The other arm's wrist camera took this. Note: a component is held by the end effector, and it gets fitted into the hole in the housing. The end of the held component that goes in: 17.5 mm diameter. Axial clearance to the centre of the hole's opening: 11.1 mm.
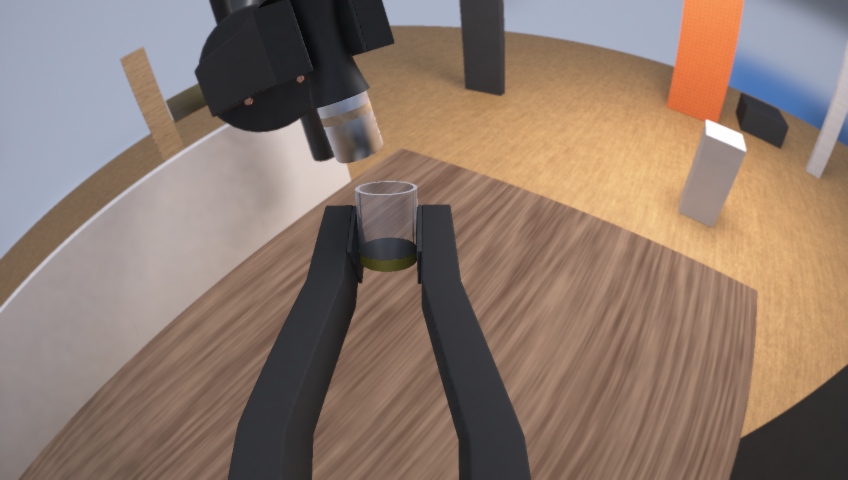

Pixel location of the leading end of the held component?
[360, 152]
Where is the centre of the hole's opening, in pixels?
[386, 187]
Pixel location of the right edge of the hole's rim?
[413, 186]
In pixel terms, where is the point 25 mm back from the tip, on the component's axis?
[336, 85]
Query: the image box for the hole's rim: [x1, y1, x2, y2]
[358, 181, 413, 194]
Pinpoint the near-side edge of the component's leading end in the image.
[360, 159]
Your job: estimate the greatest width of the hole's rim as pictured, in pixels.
54 px
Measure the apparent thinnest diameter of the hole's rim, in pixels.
12 px
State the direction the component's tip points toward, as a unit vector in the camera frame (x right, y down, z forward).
[0.25, 0.80, 0.55]
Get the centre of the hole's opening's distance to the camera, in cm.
11.8 cm
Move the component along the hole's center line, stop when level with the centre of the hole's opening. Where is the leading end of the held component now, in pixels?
[361, 183]
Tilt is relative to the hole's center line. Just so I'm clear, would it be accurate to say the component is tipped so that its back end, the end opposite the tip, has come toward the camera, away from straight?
Yes
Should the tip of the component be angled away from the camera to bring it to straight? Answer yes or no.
no
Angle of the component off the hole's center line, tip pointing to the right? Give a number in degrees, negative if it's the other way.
16
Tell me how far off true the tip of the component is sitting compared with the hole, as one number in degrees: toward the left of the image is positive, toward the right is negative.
-16°
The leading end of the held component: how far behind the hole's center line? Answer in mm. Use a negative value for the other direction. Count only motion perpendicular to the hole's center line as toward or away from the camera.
8.6
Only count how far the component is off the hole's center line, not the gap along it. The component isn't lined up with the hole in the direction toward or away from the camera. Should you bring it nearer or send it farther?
Nearer
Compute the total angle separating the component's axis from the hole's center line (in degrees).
19°
